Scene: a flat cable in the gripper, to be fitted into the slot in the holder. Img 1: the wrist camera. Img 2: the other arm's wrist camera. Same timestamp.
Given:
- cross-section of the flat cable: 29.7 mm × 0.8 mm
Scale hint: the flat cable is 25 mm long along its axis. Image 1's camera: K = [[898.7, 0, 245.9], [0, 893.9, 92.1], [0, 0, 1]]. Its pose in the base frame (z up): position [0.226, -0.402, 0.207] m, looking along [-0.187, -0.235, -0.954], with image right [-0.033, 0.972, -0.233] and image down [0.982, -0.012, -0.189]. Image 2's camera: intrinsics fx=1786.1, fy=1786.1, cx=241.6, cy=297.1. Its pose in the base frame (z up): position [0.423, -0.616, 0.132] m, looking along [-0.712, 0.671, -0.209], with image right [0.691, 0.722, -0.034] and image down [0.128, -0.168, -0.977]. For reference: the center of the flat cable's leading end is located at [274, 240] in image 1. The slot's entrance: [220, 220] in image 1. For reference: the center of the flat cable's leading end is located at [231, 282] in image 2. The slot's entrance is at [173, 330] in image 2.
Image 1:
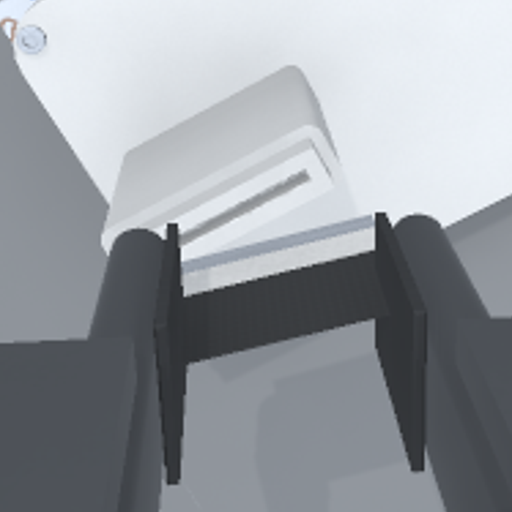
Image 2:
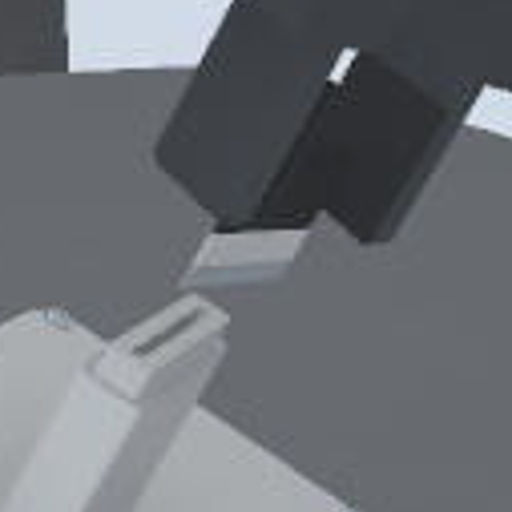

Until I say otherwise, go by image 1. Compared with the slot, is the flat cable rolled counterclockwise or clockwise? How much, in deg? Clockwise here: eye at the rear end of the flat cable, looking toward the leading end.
clockwise, 14.5°
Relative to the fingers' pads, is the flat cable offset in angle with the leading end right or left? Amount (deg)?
left, 0.5°
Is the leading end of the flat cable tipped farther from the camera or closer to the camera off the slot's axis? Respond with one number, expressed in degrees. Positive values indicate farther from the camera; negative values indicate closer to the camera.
-0.8
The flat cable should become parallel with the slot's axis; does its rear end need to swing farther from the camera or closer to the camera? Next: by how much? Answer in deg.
closer, 0.8°
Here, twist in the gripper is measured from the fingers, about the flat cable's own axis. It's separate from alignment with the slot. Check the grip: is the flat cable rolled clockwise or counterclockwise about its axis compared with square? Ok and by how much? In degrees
counterclockwise, 12.1°
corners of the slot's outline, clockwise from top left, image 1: [133, 259], [304, 171], [310, 180], [139, 269]
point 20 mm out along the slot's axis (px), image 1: [221, 284]
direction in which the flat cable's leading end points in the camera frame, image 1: [-0.04, -0.31, 0.95]
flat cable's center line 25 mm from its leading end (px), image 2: [311, 149]
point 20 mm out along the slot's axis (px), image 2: [234, 223]
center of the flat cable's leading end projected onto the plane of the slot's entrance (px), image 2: [204, 329]
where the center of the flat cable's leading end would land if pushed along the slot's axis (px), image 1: [270, 214]
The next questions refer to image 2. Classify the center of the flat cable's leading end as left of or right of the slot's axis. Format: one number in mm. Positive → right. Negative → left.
+4.2
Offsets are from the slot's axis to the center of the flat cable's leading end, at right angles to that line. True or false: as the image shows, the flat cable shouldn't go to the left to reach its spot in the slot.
False
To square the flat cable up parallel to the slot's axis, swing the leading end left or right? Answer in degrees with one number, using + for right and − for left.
+0.8
